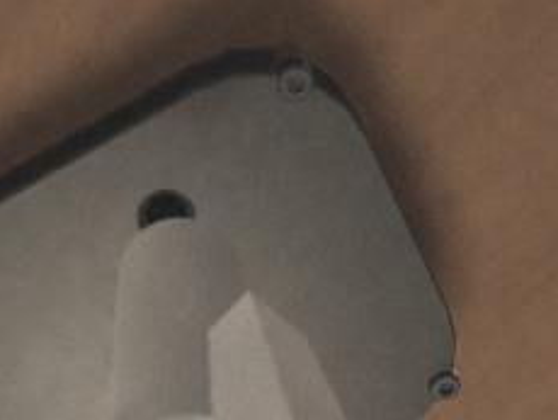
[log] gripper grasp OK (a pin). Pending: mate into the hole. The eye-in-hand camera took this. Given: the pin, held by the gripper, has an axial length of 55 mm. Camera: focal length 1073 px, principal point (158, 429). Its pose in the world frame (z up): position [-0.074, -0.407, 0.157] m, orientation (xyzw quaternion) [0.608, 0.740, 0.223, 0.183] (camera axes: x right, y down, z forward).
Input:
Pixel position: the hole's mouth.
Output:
(166, 217)
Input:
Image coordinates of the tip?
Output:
(178, 219)
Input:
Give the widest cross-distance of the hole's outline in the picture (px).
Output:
42
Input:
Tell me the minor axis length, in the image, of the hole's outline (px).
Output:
39
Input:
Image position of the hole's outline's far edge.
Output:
(167, 236)
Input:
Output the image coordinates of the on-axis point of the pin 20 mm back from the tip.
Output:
(180, 287)
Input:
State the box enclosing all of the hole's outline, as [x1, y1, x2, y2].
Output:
[145, 197, 187, 236]
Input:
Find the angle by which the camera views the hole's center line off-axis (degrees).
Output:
22.3
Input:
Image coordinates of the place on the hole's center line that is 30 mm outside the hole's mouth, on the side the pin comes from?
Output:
(168, 315)
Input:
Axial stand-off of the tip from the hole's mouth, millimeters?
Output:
12.5 mm
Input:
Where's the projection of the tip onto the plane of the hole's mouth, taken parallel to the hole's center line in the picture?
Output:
(176, 184)
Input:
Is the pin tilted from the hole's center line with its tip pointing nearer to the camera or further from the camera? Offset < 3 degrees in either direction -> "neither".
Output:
neither
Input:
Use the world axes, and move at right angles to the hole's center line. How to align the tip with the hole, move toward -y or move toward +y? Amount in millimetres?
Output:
0.4 mm -y
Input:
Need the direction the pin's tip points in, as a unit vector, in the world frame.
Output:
[0.00, 0.00, -1.00]
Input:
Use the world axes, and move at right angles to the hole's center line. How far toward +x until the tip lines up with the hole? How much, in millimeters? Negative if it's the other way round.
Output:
5.0
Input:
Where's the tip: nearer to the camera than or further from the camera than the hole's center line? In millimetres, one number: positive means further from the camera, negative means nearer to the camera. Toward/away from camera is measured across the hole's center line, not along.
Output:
-4.8
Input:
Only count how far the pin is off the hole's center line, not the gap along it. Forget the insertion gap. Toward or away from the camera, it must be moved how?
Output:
Away from the camera
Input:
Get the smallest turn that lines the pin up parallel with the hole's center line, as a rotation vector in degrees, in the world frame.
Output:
[0, 0, 0]
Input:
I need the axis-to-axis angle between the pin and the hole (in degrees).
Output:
0.0
